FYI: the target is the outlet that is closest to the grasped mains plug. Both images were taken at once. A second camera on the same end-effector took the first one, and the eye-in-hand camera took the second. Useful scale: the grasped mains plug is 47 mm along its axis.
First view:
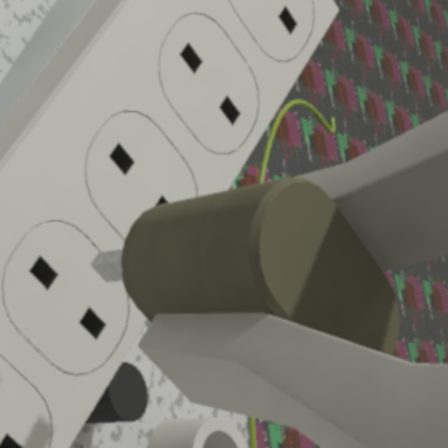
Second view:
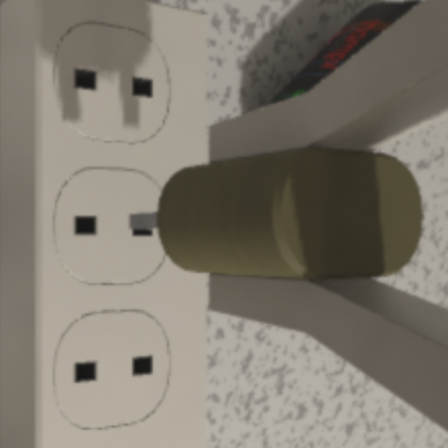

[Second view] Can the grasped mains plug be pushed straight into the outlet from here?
Yes. It's lined up and straight, so guide it straight in.
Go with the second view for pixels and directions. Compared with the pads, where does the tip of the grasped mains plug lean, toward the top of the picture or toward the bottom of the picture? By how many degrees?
0°
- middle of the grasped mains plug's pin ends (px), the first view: (127, 297)
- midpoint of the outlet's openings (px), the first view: (68, 298)
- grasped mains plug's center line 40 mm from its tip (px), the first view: (292, 289)
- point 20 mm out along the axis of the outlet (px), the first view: (122, 295)
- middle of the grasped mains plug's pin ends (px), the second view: (169, 222)
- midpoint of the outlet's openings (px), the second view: (114, 226)
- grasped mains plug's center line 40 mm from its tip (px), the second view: (319, 215)
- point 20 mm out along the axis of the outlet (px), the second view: (164, 224)
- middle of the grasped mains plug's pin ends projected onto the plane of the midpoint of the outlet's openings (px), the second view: (114, 224)
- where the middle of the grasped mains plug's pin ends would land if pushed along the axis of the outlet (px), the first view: (68, 299)
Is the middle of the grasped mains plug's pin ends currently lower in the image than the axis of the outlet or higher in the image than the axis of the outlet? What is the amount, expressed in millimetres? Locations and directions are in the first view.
0 mm
